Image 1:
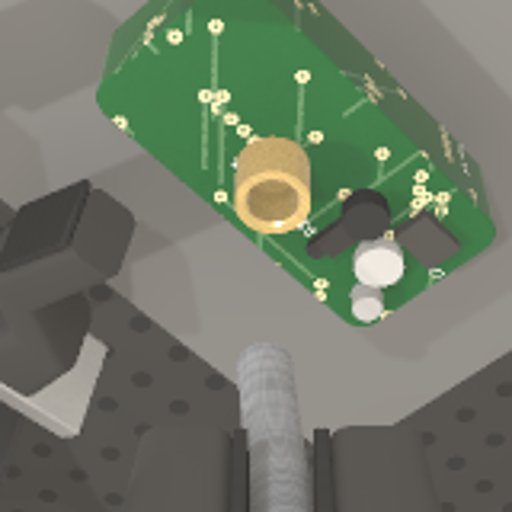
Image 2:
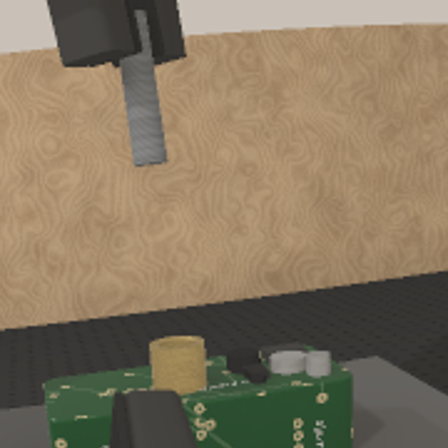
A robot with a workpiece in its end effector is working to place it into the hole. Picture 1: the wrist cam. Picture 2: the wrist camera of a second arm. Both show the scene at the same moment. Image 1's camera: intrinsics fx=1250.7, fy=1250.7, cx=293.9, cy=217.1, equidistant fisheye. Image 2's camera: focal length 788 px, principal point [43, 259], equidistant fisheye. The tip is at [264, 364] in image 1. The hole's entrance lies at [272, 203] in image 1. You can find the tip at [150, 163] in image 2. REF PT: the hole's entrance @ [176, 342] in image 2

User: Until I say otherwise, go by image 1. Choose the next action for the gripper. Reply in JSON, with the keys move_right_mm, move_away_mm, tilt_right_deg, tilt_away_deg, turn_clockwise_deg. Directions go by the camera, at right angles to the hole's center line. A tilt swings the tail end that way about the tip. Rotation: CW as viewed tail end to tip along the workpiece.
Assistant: {"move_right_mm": 0.9, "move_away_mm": 1.3, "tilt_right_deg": -4, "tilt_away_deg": 5, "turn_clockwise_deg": 0}
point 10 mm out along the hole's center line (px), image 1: [272, 246]
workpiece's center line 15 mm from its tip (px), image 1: [274, 450]
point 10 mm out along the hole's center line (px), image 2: [172, 291]
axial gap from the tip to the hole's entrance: 34.4 mm
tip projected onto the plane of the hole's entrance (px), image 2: [168, 343]
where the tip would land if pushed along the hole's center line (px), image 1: [266, 195]

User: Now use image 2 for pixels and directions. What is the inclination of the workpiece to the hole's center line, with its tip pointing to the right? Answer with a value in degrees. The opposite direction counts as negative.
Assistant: 2

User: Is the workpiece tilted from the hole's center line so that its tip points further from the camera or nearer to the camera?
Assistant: nearer

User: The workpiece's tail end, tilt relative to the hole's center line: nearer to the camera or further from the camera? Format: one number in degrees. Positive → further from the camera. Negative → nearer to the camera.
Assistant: 6
